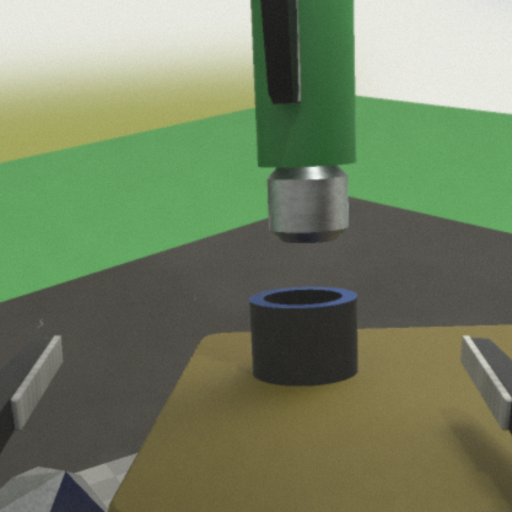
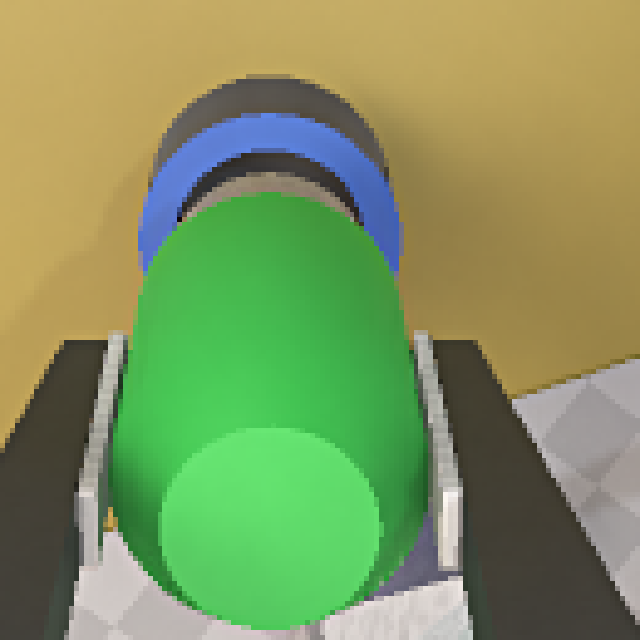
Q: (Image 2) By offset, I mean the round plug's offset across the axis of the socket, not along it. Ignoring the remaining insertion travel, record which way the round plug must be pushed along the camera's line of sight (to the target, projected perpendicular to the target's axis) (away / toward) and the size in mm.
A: Away, 1.6 mm
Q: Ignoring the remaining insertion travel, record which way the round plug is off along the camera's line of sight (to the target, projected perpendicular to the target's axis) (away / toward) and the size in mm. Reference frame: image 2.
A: Toward, 1.6 mm
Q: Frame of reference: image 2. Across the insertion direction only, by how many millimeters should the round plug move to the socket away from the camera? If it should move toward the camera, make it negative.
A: +1.6 mm
